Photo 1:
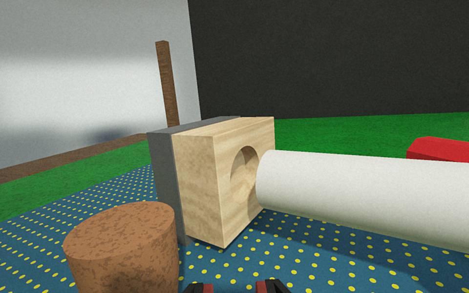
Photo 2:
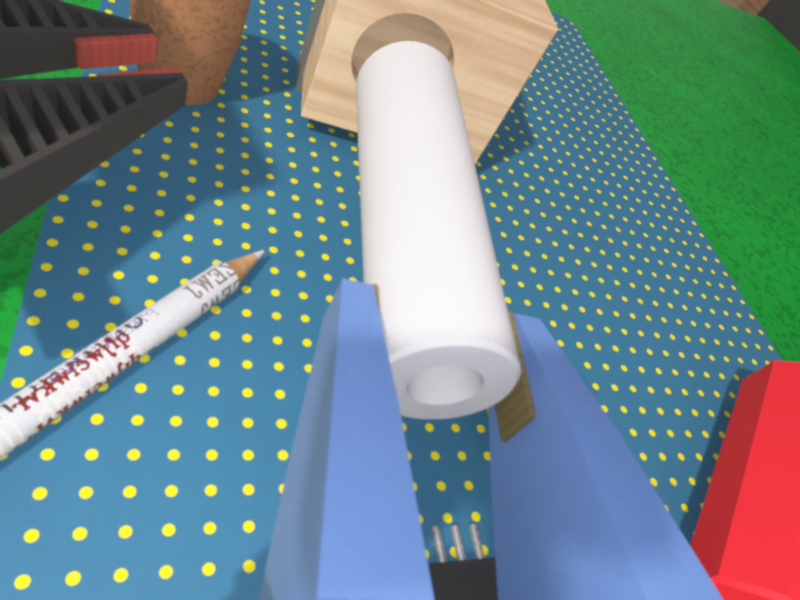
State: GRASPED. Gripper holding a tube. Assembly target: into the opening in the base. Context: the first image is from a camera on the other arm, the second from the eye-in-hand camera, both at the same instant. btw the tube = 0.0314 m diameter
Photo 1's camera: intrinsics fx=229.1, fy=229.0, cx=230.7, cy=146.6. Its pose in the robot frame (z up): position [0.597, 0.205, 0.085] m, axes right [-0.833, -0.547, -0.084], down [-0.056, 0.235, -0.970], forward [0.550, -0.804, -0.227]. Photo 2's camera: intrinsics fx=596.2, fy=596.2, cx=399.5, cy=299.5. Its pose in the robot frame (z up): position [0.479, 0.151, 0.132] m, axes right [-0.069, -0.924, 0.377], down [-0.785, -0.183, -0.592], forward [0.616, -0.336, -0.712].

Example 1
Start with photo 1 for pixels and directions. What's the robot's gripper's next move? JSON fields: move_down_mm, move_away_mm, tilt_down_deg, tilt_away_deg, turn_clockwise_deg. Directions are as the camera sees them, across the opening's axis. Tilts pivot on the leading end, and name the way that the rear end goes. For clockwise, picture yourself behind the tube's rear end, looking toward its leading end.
{"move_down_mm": -0.2, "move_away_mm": -0.1, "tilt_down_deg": 0, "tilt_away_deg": 0, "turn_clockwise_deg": 0}
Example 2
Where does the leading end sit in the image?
(269, 178)
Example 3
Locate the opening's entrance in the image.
(246, 175)
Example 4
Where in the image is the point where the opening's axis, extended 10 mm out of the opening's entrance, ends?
(262, 177)
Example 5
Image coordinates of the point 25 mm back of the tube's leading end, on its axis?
(317, 185)
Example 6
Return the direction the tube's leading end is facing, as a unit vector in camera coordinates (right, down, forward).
[-0.83, -0.06, 0.55]
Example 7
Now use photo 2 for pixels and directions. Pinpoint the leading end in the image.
(405, 88)
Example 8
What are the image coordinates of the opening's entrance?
(402, 64)
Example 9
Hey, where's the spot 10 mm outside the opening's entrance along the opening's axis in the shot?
(405, 81)
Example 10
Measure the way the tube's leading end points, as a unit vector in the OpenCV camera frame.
[-0.07, -0.78, 0.62]
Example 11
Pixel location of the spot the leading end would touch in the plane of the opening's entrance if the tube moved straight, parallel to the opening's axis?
(402, 64)
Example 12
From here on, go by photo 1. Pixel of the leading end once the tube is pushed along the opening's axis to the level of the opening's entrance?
(246, 175)
